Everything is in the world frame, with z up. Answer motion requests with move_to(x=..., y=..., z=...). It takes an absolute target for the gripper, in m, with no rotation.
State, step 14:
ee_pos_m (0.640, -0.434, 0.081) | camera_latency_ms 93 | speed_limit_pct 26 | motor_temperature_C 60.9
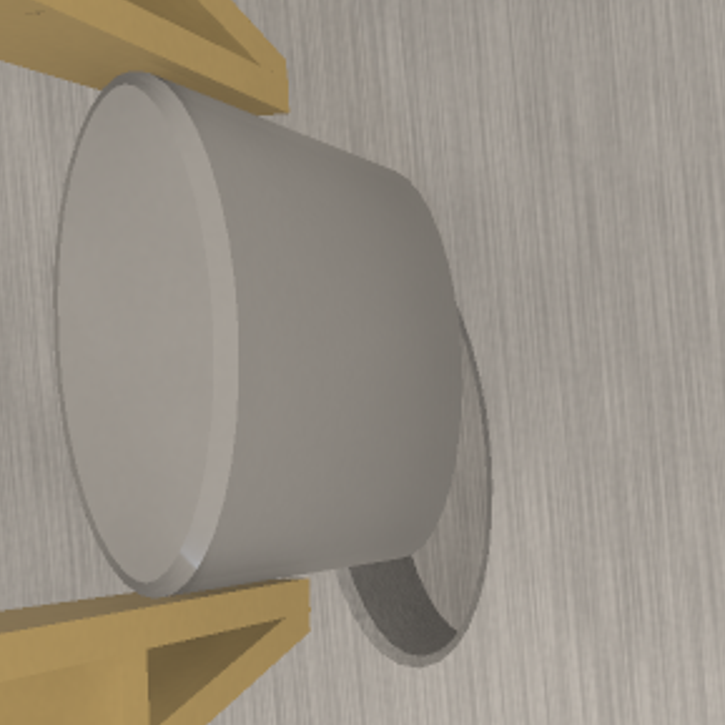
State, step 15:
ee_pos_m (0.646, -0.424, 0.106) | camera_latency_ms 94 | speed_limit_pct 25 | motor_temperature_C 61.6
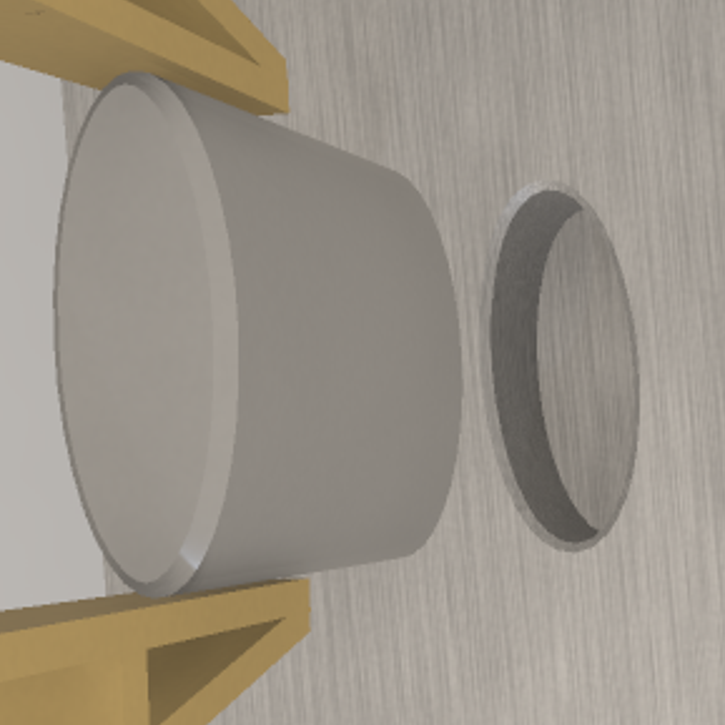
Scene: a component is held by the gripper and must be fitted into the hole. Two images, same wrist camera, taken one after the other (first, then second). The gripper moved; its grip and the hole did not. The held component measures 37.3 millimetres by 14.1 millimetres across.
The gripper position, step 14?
(0.640, -0.434, 0.081)
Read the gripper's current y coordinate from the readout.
-0.424
